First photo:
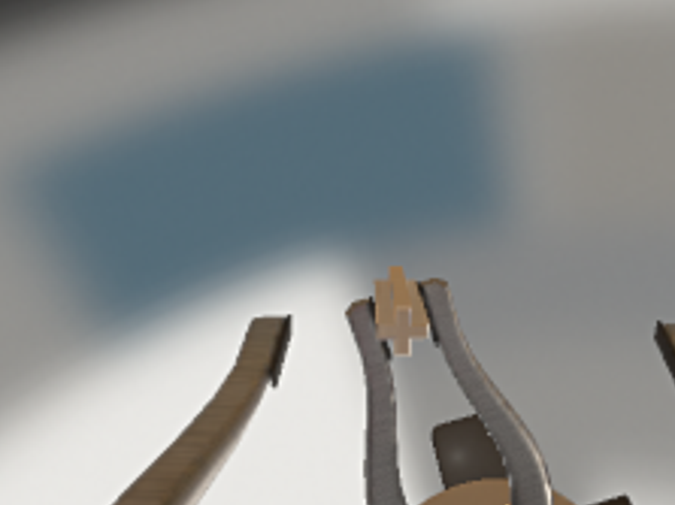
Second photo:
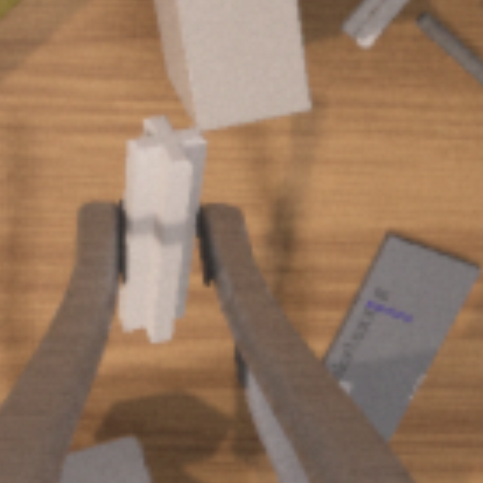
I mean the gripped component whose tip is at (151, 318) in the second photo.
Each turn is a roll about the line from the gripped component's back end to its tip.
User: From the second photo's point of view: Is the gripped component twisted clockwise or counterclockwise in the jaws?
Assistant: Counterclockwise
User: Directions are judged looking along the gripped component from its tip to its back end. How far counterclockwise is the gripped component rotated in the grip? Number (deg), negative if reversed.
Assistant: -18
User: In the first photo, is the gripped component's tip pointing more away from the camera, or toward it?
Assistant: Toward
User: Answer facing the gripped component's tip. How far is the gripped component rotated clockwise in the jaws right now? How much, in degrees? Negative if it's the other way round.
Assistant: +18
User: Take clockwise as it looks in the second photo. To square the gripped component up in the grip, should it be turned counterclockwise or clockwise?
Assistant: Clockwise
